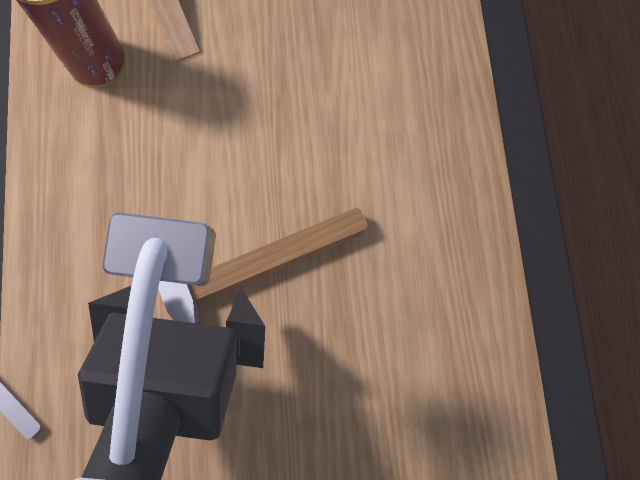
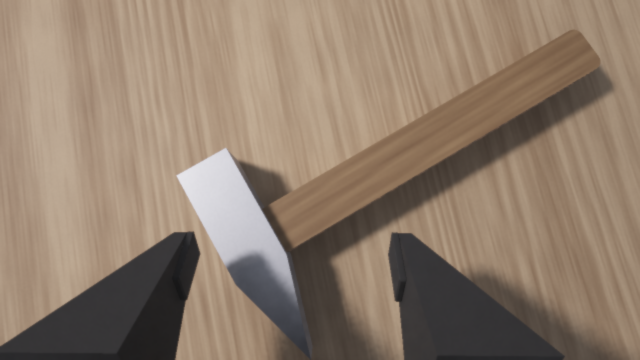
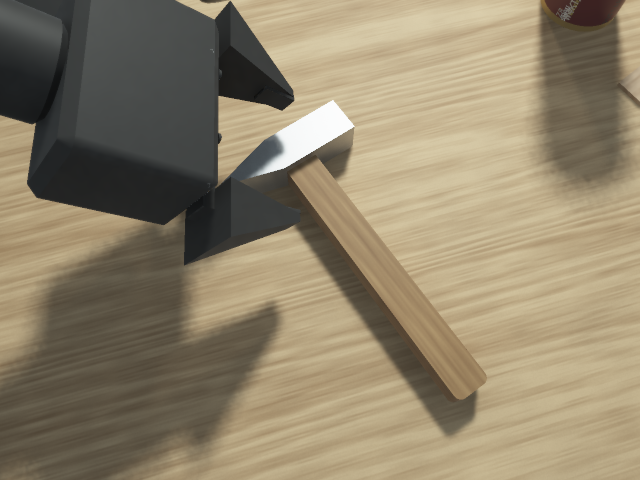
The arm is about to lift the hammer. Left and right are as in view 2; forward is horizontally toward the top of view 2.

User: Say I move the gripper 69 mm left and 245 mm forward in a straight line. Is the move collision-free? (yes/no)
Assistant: no
